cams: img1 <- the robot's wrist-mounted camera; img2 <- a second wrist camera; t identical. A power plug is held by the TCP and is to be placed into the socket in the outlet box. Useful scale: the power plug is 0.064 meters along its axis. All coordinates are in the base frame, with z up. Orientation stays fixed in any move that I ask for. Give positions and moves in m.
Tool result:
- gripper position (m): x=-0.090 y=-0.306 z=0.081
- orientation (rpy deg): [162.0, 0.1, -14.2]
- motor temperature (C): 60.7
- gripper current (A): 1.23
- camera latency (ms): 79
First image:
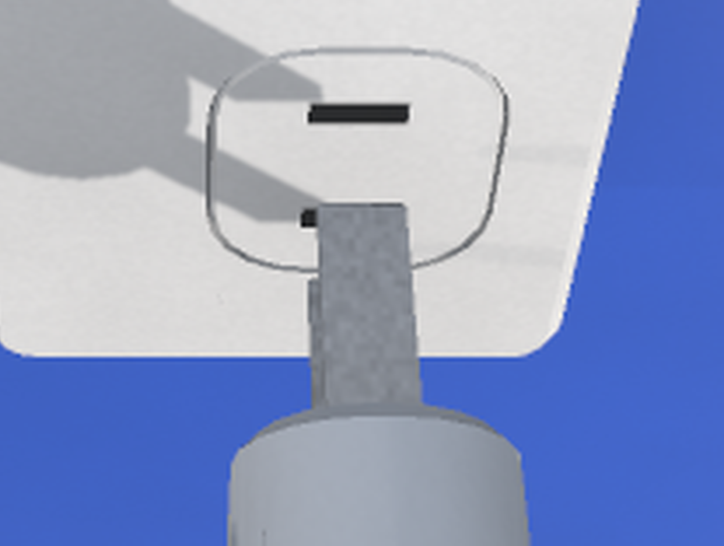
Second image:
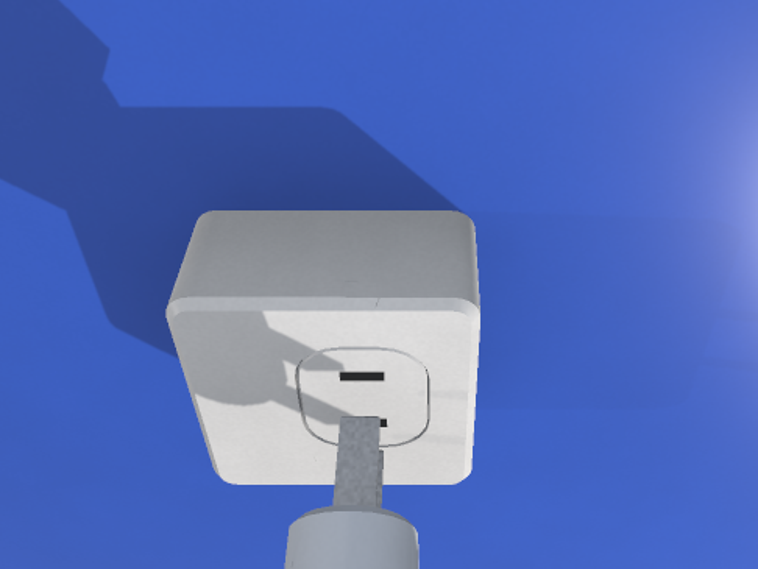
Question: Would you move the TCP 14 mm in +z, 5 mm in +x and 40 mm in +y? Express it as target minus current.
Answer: x=0.005 y=0.040 z=0.014
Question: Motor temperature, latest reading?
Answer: 60.7 C
